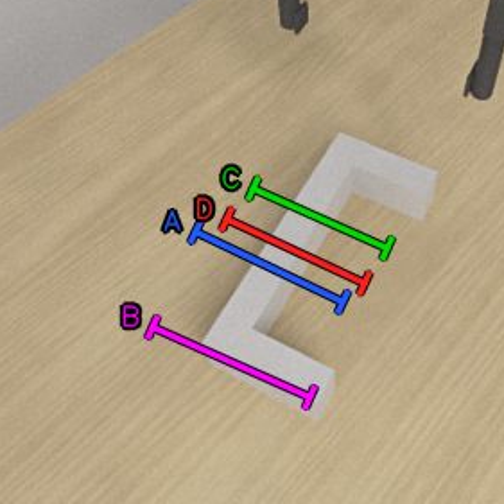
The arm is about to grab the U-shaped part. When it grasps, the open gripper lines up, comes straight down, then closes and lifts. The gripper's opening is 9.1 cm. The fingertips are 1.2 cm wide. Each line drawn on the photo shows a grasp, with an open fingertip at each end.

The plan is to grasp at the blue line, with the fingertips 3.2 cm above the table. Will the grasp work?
No
